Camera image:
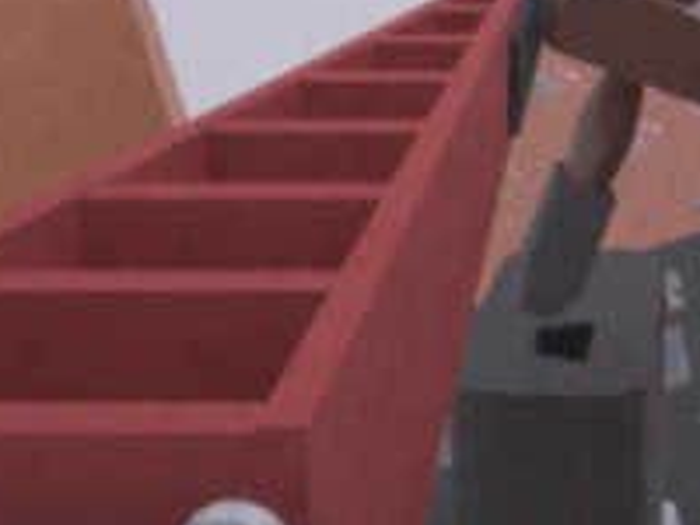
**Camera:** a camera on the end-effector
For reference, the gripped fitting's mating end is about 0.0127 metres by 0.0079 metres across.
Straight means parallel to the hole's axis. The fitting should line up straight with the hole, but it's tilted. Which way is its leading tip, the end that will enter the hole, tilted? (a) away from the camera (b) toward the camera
b
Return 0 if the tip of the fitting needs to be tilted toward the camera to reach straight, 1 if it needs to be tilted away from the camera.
1
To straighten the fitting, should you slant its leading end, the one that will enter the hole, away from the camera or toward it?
away
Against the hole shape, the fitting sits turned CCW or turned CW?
CCW
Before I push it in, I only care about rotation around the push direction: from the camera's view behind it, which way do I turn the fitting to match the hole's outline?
Clockwise
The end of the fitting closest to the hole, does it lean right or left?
It leans left.
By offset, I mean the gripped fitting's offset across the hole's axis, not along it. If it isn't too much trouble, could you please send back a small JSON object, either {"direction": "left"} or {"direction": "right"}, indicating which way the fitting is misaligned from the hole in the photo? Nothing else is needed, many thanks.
{"direction": "left"}
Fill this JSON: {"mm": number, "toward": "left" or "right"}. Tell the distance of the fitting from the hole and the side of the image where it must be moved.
{"mm": 3.9, "toward": "right"}
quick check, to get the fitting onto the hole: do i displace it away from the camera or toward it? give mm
away from the camera, 15.2 mm
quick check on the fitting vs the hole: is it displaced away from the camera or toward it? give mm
toward the camera, 15.2 mm
